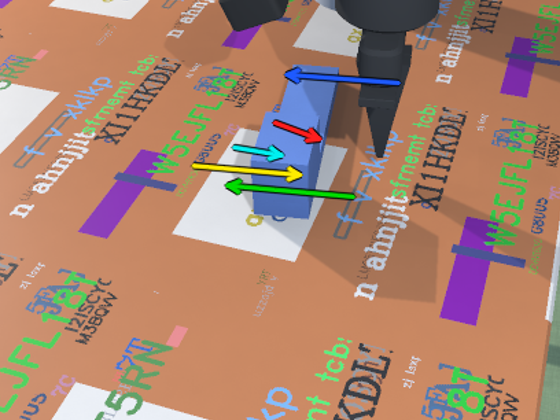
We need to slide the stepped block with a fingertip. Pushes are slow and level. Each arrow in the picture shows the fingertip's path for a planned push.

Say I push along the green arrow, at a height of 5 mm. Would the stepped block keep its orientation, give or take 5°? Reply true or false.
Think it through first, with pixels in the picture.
The push goes from (353, 196) to (228, 185).
In the picture, it goes mostly left.
The center of mass is at (294, 143). Projected to the push's height, it's at (294, 157).
The push's line passes below the center of mass.
Pushing left, below the center of mass, turns it clockwise.
Answer: false
